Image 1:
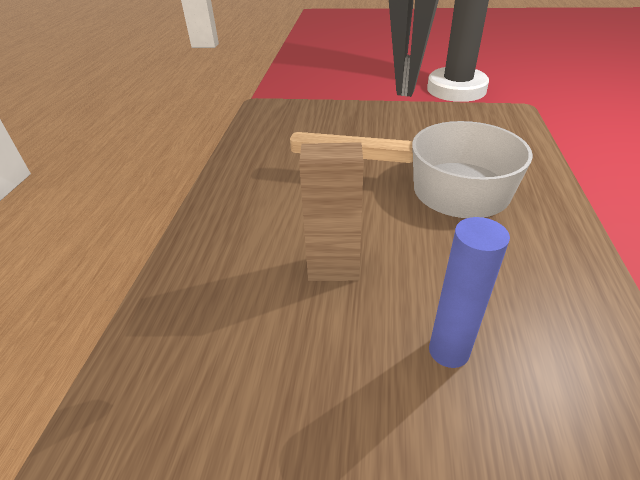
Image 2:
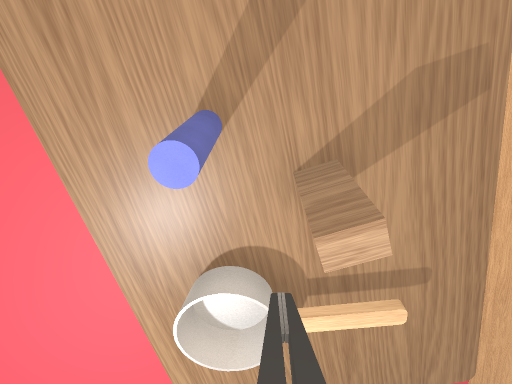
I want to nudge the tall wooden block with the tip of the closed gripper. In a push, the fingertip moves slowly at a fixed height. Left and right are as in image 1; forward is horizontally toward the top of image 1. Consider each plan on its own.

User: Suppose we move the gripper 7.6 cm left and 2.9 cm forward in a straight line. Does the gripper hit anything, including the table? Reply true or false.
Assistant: false

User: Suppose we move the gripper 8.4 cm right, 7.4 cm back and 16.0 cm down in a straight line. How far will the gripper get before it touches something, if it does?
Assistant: About 11.2 cm

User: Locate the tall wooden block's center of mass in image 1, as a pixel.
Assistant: (332, 217)
